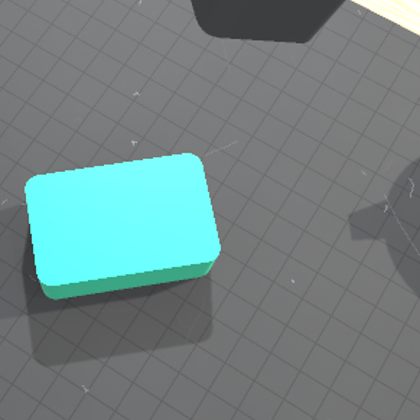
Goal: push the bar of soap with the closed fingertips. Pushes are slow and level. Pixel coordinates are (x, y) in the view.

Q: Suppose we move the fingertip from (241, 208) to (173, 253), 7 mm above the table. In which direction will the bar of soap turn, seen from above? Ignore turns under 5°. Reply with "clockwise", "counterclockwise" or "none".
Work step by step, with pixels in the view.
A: In the view, it goes mostly left.
The center of mass is at (120, 227).
The push's line passes below the center of mass.
Pushing left, below the center of mass, turns it clockwise.
Answer: clockwise
